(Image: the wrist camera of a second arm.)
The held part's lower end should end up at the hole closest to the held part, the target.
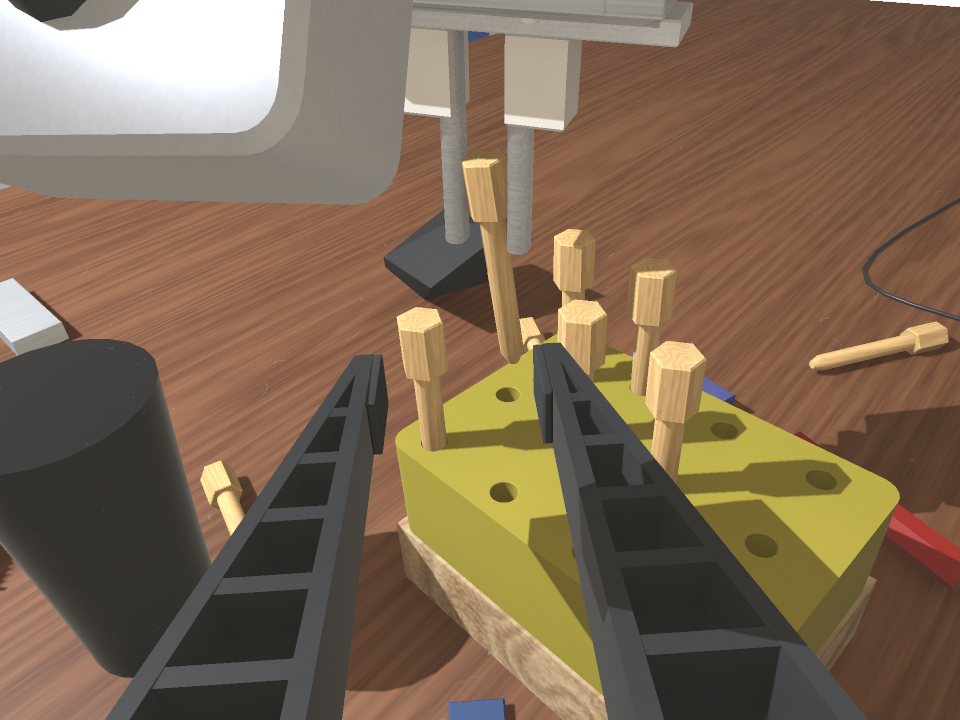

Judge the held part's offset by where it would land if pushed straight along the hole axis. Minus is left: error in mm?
2 mm

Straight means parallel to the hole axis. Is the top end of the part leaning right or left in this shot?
Left.

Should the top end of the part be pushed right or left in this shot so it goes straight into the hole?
Right.

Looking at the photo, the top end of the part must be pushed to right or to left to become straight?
right

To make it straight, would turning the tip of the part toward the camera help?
Yes

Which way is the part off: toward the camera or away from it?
Away from the camera, 7 mm.
